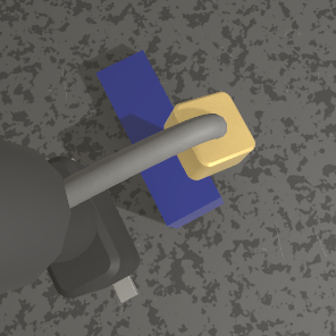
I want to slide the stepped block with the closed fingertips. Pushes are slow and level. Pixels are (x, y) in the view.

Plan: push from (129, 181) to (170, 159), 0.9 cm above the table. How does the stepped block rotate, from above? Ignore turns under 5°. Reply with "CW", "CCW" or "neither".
neither
